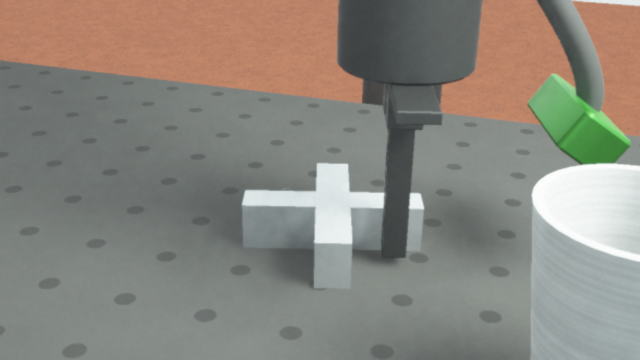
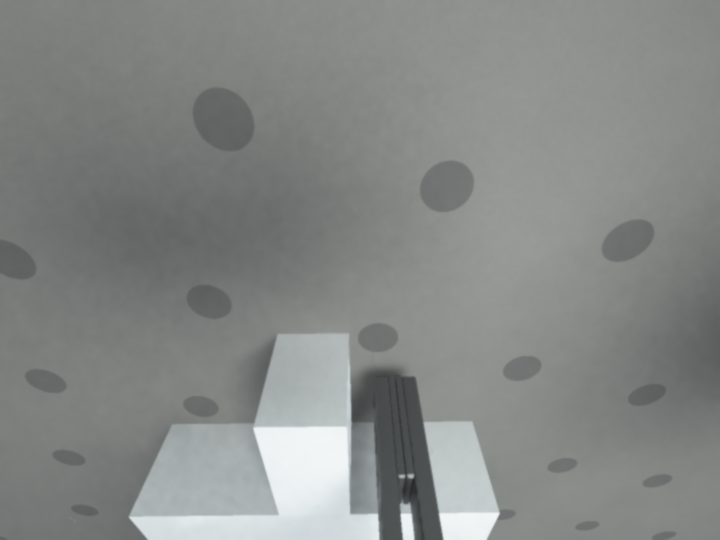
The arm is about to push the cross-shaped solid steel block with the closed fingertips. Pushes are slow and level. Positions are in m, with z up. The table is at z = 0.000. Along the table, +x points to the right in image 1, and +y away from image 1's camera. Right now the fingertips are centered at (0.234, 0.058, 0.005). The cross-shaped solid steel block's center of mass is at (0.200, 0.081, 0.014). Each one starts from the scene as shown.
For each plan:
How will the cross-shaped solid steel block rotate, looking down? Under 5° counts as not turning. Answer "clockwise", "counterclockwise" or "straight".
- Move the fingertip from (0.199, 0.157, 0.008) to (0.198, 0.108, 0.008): straight
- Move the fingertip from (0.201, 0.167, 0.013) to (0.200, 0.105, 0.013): straight
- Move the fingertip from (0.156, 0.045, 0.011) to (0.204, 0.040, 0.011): counterclockwise
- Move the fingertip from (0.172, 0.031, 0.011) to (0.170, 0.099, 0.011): clockwise
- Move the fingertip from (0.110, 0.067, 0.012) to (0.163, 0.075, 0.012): straight
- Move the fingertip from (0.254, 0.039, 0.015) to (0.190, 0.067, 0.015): clockwise
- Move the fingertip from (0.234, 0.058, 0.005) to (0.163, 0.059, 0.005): clockwise
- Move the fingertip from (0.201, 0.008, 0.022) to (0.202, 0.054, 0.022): straight
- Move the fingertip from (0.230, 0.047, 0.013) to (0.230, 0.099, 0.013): counterclockwise
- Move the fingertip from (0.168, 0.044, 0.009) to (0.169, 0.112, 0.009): clockwise
